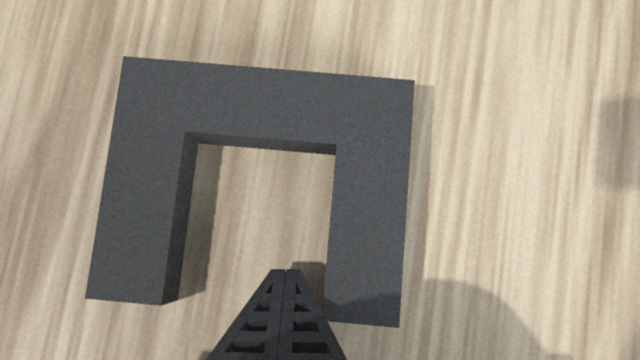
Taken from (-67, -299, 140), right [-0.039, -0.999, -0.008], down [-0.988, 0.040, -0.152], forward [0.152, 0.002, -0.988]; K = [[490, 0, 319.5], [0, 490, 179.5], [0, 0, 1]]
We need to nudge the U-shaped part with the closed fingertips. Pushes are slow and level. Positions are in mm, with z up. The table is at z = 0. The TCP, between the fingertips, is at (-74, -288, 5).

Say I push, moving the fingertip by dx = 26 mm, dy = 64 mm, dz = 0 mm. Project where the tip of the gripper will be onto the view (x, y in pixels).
(54, 199)

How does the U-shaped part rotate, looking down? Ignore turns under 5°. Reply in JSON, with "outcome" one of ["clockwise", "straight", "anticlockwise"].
{"outcome": "clockwise"}
